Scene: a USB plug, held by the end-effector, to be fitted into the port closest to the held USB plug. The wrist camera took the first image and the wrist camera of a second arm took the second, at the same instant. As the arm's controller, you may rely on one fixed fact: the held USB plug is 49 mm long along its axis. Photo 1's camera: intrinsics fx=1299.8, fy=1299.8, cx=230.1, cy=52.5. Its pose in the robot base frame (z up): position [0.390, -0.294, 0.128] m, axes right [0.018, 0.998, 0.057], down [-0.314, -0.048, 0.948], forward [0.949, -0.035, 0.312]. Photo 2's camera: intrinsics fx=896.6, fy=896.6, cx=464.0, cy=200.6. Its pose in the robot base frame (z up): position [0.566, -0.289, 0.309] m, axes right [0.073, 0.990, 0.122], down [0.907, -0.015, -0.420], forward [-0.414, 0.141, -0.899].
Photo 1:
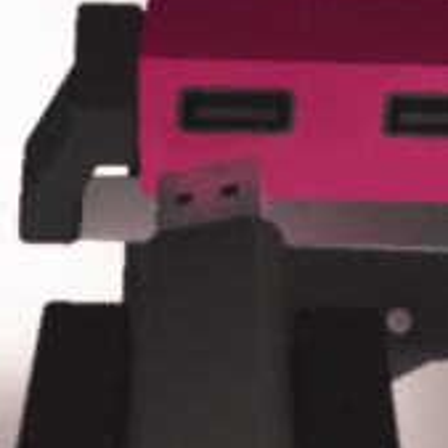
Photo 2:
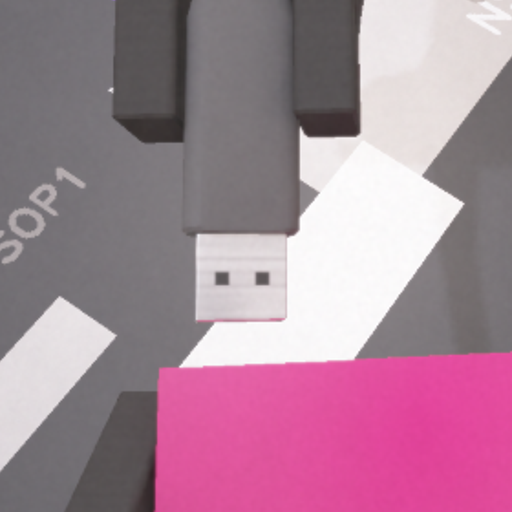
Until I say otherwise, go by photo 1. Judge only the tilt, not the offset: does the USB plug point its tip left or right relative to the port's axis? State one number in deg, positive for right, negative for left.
-0.7
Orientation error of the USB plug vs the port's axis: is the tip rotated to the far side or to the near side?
Near side
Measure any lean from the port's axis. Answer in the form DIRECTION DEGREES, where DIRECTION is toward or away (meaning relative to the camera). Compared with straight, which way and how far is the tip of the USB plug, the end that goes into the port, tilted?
toward 2.9
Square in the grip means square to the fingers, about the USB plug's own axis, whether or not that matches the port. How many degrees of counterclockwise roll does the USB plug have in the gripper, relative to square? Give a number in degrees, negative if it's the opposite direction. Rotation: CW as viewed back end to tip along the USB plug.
15.1
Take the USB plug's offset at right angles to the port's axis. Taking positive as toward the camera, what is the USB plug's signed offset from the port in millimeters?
-5.4 mm
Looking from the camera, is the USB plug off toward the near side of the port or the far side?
Far side
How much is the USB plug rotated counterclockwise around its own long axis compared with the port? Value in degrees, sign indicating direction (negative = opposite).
15.1
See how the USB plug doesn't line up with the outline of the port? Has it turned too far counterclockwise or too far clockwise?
counterclockwise
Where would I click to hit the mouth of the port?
[236, 110]
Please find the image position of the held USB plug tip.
[212, 178]
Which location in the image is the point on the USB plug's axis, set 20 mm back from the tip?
[211, 299]
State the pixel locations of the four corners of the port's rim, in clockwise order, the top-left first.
[183, 91], [290, 94], [288, 129], [183, 126]
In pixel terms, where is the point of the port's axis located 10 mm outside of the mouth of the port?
[236, 159]
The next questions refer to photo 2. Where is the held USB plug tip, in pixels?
[240, 321]
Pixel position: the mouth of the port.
[266, 368]
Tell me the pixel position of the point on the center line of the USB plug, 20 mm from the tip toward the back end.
[242, 178]
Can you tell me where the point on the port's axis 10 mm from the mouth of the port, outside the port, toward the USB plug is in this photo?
[266, 297]
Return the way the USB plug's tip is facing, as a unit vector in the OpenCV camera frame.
[0.03, 0.98, -0.17]
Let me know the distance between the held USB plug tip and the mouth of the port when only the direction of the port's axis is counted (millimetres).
6.1
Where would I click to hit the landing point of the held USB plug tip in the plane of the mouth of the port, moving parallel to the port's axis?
[240, 367]
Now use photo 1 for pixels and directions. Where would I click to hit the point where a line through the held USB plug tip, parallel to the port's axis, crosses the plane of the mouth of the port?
[213, 148]
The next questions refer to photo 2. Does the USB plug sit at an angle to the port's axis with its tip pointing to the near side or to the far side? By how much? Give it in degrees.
3.0° to the far side
